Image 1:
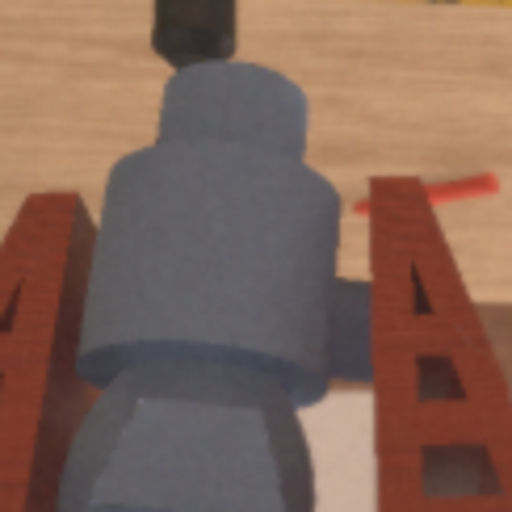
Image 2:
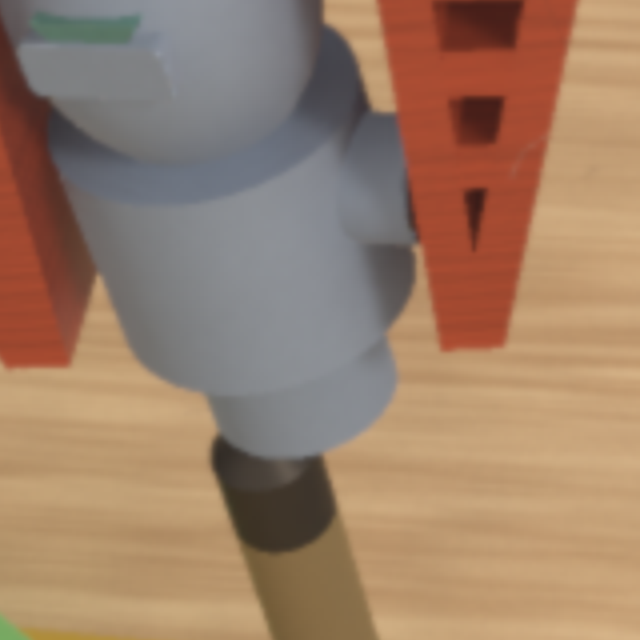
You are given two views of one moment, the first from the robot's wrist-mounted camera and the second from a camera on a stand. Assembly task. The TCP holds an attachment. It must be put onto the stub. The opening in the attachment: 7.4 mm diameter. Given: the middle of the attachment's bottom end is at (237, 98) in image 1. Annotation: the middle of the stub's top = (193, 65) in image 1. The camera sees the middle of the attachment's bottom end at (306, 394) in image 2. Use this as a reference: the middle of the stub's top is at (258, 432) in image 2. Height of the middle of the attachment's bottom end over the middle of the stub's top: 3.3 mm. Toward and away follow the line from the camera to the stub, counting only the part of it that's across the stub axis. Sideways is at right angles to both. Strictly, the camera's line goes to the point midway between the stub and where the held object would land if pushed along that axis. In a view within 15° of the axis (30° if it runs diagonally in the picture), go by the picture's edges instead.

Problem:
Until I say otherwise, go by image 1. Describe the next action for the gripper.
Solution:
Tilt the attachment's rear end 5° right and 5° farther from the camera, pivoting on its leading end. Move the attachment 3.6 mm left and 0.8 mm farther from the camera. Then slide it straight on.
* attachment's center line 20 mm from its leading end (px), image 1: (209, 331)
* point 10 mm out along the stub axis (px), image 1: (189, 178)
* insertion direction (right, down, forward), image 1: [-0.01, -0.95, 0.30]
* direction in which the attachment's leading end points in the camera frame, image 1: [0.06, -0.92, 0.39]
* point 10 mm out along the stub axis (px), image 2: (224, 329)
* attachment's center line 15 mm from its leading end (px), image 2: (243, 216)
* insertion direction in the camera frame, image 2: [0.04, 0.63, 0.78]
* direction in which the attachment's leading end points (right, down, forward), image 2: [0.11, 0.70, 0.71]
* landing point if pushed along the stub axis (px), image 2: (316, 427)
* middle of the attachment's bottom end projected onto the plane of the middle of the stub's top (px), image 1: (238, 62)
